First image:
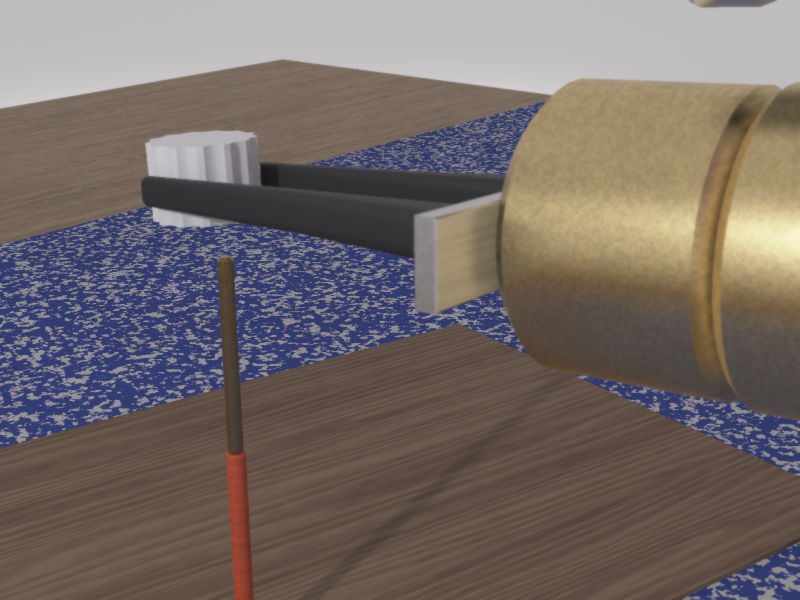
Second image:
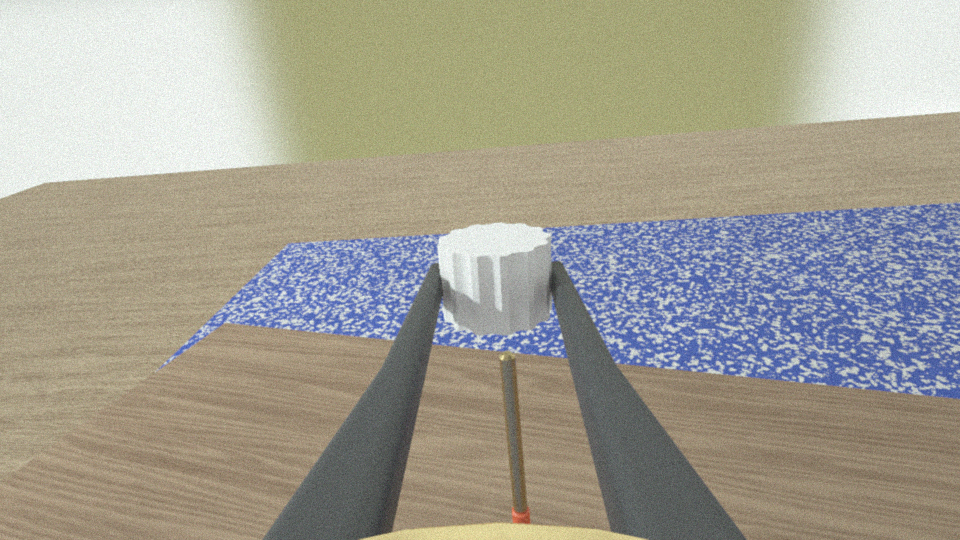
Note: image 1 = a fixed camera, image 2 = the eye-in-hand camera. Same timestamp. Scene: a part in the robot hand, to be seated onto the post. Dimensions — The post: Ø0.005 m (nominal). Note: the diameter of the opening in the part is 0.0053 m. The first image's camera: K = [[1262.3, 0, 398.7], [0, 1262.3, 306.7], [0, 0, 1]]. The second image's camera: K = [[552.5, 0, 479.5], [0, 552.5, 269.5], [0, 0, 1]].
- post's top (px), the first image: (224, 256)
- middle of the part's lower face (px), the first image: (208, 215)
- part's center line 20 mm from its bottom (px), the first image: (202, 149)
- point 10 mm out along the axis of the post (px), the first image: (223, 224)
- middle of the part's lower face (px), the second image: (497, 311)
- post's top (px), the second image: (506, 353)
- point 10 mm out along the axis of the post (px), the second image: (504, 324)
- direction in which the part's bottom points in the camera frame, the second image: [0.06, 0.94, 0.35]
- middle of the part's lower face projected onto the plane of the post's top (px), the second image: (501, 346)
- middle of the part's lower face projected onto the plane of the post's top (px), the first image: (211, 255)
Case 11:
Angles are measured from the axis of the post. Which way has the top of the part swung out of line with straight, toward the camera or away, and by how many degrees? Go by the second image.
Away from the camera, 4°
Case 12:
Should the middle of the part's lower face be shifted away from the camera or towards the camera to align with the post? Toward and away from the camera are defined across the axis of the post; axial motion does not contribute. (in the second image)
towards
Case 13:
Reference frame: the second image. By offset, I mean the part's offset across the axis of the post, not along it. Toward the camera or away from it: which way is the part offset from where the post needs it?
Away
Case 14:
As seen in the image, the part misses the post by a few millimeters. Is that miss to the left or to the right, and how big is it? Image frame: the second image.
To the left, 2 mm
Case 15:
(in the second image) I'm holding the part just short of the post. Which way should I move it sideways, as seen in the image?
Right.
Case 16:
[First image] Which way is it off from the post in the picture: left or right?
Left
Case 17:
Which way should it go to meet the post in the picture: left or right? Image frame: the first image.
Right
